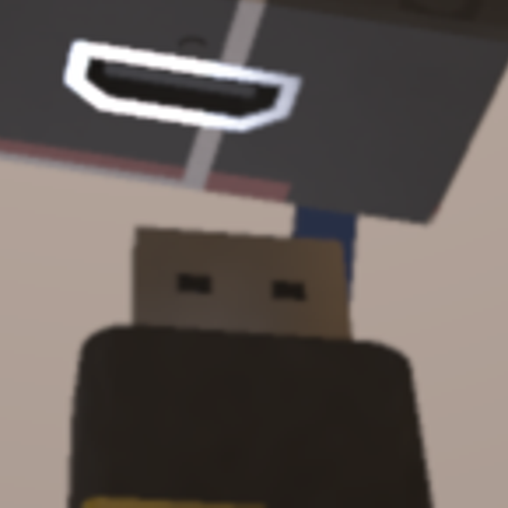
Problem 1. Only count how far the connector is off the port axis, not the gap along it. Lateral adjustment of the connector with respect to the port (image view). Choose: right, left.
Left
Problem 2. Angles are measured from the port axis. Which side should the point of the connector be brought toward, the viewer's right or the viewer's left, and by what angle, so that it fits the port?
The viewer's right, 4°
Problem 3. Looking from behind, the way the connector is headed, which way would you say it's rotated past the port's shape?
Counterclockwise.
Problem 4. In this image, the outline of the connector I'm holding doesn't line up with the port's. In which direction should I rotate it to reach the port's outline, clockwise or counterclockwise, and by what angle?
Clockwise, 3°.
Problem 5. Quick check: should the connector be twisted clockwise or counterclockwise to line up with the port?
clockwise
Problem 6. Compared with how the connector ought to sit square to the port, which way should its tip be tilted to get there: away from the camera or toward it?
Toward it
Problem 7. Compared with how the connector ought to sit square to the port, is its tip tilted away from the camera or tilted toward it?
Away from the camera
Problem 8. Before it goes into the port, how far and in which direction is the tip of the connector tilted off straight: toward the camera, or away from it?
8° away from the camera
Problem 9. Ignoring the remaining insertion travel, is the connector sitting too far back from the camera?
Yes.
